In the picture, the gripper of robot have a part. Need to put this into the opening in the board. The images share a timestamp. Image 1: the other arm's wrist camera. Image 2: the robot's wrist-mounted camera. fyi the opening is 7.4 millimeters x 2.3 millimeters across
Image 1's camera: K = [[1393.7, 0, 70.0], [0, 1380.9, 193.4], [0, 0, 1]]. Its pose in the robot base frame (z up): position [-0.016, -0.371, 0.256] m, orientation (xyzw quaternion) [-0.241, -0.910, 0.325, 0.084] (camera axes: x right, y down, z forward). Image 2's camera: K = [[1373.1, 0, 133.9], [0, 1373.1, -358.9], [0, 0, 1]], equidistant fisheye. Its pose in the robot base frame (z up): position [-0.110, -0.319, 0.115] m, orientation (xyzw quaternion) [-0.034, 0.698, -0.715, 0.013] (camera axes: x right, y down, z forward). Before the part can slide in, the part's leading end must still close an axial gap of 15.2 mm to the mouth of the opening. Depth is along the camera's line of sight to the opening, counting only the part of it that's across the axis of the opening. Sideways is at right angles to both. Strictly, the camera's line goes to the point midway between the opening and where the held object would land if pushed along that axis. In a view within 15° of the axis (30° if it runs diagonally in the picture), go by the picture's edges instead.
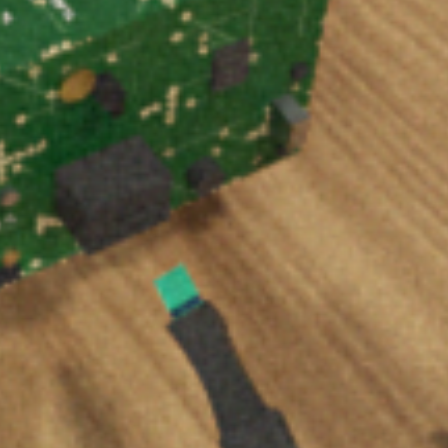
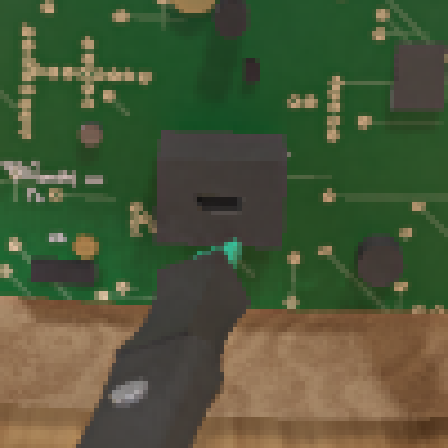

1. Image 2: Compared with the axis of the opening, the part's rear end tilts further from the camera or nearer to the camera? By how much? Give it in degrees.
0°

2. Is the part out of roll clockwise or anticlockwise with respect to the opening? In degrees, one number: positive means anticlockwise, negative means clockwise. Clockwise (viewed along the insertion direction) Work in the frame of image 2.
+27

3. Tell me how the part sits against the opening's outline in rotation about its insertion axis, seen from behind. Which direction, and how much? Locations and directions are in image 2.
Counterclockwise, 27 degrees
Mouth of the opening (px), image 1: x=129, y=216
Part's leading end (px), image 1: x=169, y=273
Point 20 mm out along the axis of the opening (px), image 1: x=182, y=286
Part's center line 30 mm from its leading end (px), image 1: x=233, y=396
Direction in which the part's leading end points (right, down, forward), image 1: [-0.35, -0.72, 0.59]
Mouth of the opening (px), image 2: x=220, y=204
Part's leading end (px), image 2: x=219, y=252
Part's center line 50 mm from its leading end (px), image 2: x=143, y=426
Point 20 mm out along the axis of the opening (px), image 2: x=219, y=256
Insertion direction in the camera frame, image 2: [0.07, 0.03, 1.00]
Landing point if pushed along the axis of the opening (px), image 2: x=220, y=213
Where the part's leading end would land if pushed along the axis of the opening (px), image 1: x=129, y=221
